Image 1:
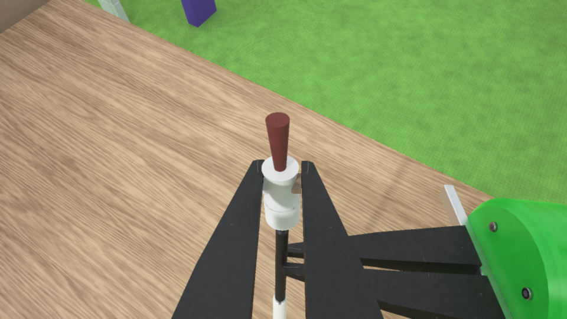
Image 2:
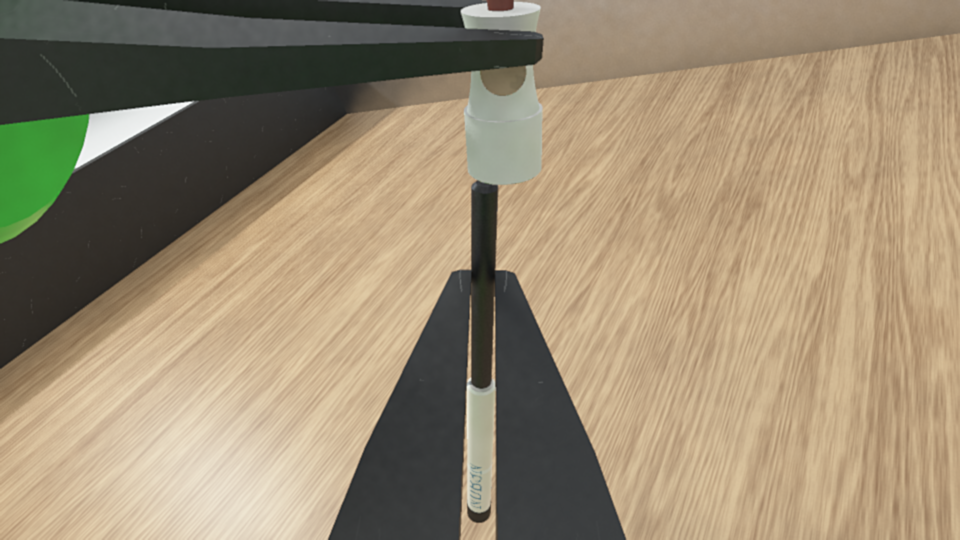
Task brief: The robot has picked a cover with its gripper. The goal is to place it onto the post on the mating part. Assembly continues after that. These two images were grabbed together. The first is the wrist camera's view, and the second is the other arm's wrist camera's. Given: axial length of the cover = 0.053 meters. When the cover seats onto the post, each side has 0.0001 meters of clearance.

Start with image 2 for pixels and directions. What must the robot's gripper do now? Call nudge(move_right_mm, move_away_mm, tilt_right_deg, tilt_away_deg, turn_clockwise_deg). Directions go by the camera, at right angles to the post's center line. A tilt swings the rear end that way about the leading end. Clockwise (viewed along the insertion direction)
nudge(-4.0, -0.1, 3, -3, 0)
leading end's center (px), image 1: (282, 216)
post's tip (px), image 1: (282, 228)
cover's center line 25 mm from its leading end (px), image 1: (280, 177)
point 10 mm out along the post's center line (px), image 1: (282, 213)
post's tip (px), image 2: (485, 182)
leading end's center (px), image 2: (504, 169)
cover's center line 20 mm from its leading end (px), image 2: (502, 70)
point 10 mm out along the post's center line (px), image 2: (485, 137)
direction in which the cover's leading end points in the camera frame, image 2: [0.05, 0.83, 0.56]
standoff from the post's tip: 3.2 mm
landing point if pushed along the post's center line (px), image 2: (504, 182)
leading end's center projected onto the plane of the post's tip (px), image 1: (282, 220)

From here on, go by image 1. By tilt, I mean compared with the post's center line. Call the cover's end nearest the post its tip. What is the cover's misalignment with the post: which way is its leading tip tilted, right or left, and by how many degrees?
Right, 3 degrees

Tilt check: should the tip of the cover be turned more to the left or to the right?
left
